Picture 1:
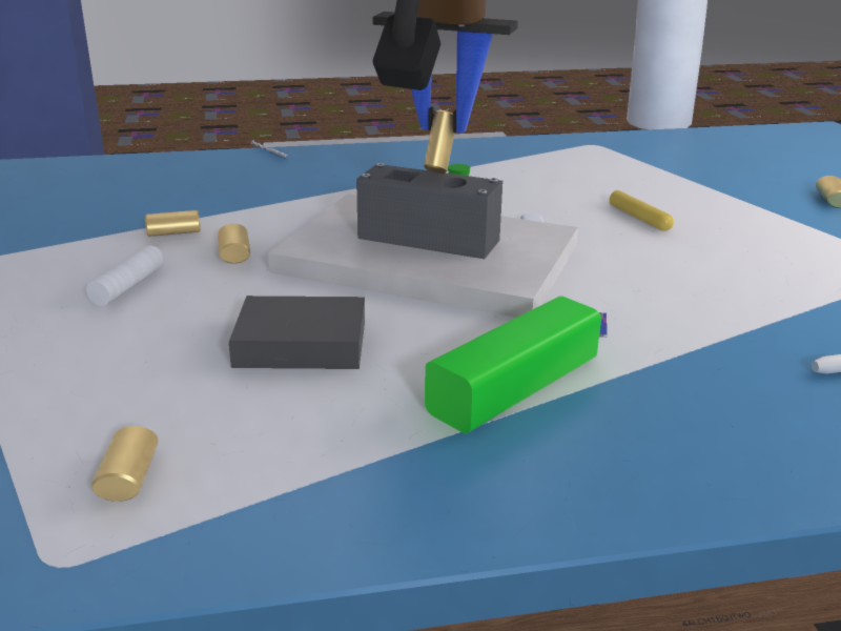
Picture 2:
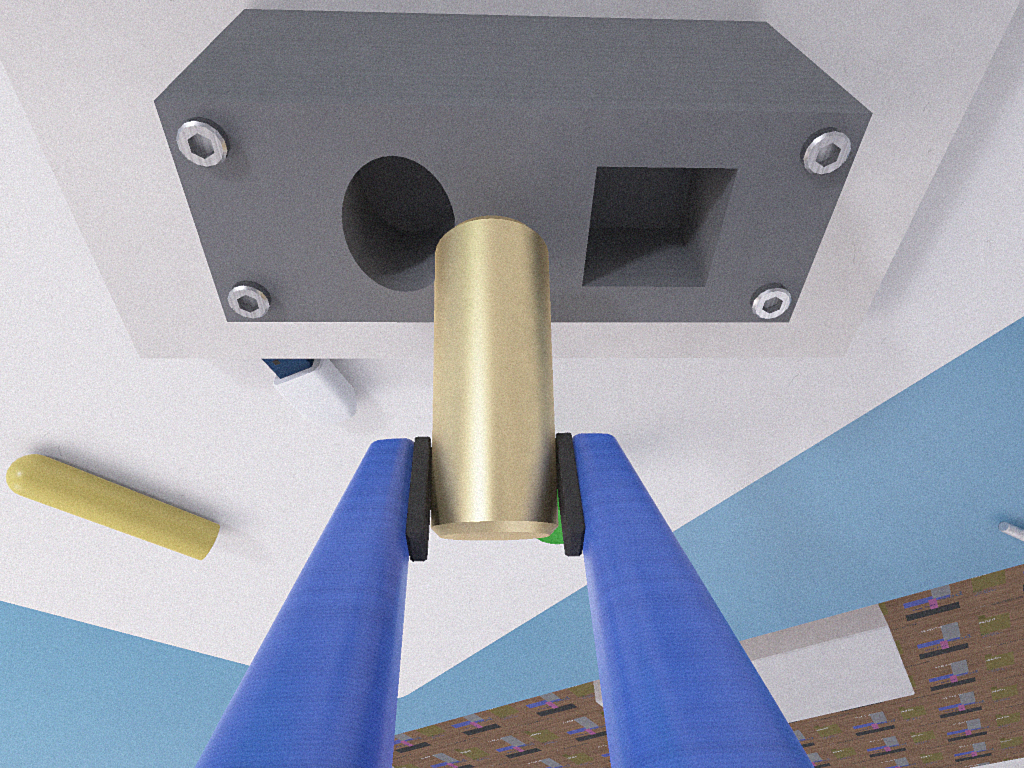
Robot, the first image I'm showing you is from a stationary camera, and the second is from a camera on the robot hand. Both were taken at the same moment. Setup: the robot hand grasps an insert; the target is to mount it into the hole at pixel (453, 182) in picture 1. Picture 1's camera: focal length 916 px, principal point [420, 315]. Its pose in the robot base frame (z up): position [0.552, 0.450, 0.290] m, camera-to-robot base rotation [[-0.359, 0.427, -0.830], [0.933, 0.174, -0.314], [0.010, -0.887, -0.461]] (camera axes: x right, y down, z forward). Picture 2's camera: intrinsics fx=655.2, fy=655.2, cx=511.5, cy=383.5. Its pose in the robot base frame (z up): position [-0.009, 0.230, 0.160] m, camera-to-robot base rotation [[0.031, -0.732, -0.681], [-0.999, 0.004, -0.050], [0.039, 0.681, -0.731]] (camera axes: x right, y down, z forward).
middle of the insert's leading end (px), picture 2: [492, 251]

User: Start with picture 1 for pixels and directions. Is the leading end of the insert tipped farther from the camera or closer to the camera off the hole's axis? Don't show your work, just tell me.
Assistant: closer

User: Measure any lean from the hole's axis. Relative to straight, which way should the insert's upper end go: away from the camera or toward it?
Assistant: Its upper end should go toward the camera.

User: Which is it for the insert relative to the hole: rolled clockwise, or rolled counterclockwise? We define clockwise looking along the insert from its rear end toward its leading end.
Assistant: counterclockwise

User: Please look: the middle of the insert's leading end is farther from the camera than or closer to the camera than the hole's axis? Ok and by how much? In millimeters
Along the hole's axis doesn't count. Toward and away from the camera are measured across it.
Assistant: farther, 4.1 mm

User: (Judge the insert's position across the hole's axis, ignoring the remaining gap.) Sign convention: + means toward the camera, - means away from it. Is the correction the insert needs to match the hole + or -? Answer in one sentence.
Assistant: The correction is +.
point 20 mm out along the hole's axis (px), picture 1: [454, 156]
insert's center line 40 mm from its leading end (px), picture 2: [494, 517]
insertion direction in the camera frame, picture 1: [-0.01, 0.89, 0.46]
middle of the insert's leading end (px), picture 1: [435, 170]
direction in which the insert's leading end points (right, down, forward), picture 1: [-0.19, 0.98, -0.03]
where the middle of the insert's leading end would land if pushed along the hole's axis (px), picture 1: [434, 180]
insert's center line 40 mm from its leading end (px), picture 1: [445, 117]
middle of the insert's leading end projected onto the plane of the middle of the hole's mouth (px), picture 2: [491, 225]
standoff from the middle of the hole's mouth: 7.9 mm
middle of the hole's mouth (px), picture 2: [399, 229]

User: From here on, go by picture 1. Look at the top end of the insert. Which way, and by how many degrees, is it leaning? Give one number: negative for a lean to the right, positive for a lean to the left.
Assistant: -10°

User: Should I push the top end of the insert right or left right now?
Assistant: Left
